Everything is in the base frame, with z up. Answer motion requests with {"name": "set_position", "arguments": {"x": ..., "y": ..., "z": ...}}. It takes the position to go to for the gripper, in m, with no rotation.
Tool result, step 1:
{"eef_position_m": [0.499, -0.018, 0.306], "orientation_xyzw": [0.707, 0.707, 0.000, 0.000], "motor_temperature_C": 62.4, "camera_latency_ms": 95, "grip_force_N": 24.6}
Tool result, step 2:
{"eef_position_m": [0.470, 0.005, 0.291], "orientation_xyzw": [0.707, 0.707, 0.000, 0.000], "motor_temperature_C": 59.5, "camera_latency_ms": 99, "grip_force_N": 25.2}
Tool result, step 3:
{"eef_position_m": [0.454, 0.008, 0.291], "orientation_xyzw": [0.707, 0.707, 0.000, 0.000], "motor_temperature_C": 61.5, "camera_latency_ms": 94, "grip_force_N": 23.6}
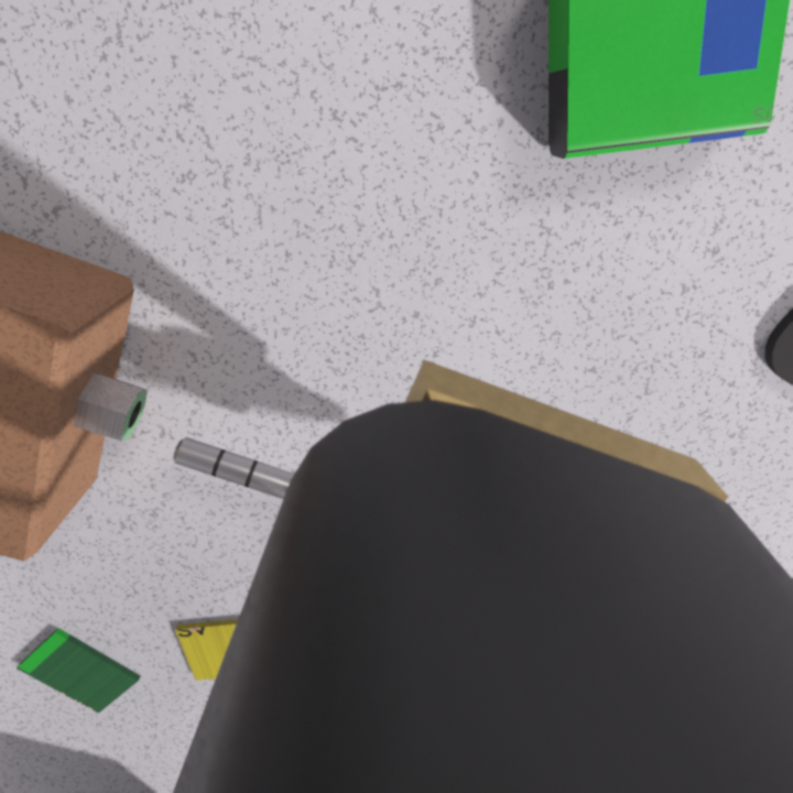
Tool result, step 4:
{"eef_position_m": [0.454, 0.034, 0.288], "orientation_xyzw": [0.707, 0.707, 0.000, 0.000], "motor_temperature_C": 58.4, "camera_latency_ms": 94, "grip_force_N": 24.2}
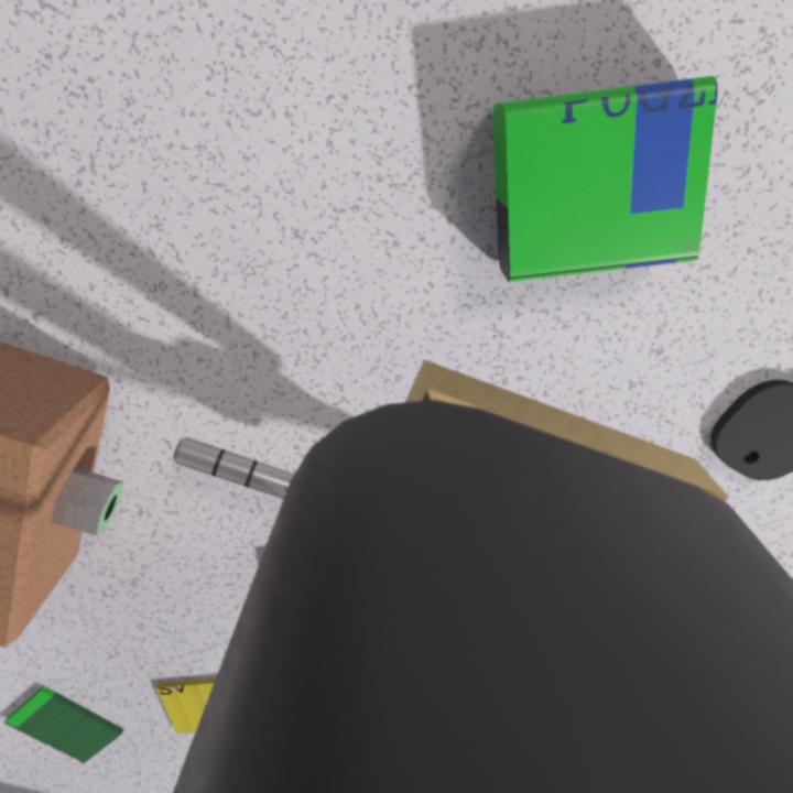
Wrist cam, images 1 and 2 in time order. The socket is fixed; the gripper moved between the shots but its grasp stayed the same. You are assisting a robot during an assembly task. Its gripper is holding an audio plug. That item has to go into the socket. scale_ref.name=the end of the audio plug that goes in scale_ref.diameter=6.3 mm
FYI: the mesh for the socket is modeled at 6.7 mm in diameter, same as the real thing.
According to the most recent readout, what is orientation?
[0.707, 0.707, 0.000, 0.000]
